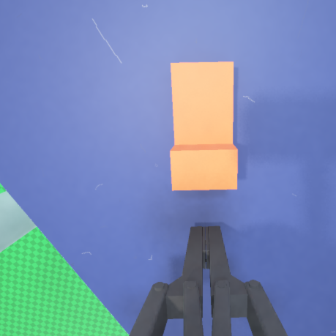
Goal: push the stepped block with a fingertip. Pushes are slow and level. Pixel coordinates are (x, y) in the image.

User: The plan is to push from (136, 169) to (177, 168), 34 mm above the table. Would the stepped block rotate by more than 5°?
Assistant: Yes
